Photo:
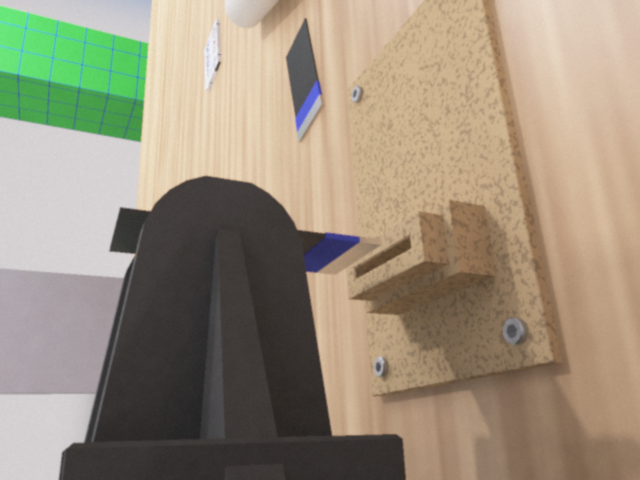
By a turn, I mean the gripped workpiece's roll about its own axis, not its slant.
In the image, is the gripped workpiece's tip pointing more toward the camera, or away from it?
Away
